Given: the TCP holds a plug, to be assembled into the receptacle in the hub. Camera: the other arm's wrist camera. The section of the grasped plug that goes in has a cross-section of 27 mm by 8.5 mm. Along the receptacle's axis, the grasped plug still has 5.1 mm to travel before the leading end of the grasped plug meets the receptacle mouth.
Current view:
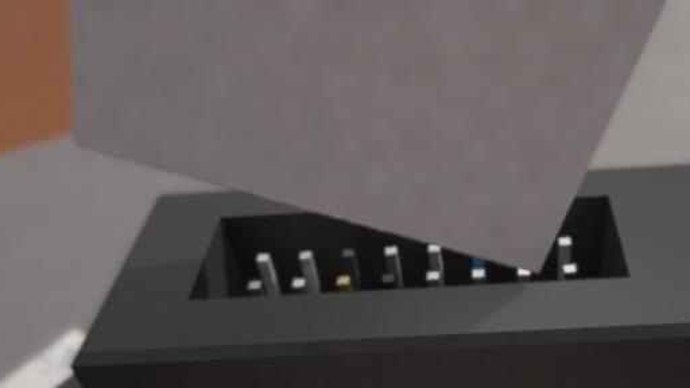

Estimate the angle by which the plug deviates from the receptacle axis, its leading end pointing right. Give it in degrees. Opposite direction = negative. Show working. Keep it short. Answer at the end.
Leading end at (329, 180)
10 mm back along its center line: (365, 21)
If it were straight, that would be at (294, 16)
The difference has a component of 68.8 px right
At about 18.85 px/mm, that's 68.8 / 18.85 = 3.6 mm
Its rear end leans asin(3.6 / 10) = 21° that way, so its leading end points left
=> -21
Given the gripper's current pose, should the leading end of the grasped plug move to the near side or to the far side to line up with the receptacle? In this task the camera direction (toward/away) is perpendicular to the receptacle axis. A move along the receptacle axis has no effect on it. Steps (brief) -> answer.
Leading end at (329, 180), receptacle at (409, 245)
Gap along the axis ≈ 5.1 mm
Pushed straight in, it lands at (343, 246)
Its miss has a component of 8.8 px to the far side
Scale that way ≈ 8.87 px/mm
Offset = 8.8 / 8.87 = 1.0 mm
=> near side
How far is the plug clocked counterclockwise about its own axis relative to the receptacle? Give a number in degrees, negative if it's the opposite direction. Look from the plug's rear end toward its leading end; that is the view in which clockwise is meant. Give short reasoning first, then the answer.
Across its leading end, its midline runs from (104, 116) to (533, 238)
Matched to the receptacle, that would run from (101, 119) to (532, 234)
So it's rolled about 2° clockwise
=> -2
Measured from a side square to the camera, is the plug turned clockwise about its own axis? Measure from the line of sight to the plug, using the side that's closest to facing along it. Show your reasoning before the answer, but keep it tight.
Across its leading end, its midline runs from (104, 116) to (533, 238)
Square to the camera, that would run from (100, 120) to (532, 233)
So it's rolled about 3° clockwise
=> yes
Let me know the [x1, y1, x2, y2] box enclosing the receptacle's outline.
[187, 195, 630, 300]
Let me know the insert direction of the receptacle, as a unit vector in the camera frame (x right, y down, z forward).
[0.07, 0.72, 0.69]
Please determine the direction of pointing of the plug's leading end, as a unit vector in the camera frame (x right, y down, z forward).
[-0.30, 0.72, 0.62]
